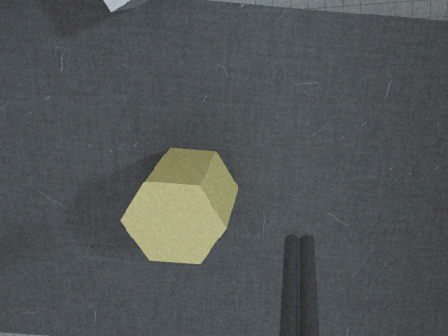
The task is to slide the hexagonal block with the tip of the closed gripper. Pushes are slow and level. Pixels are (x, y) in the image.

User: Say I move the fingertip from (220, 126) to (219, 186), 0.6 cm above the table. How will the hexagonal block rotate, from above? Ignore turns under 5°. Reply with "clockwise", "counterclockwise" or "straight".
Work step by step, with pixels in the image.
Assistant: In the image, it goes mostly down.
The center of mass is at (184, 202). Projected to the push's height, it's at (191, 190).
The push's line passes right of the center of mass.
Pushing down, right of the center of mass, turns it clockwise.
Answer: clockwise
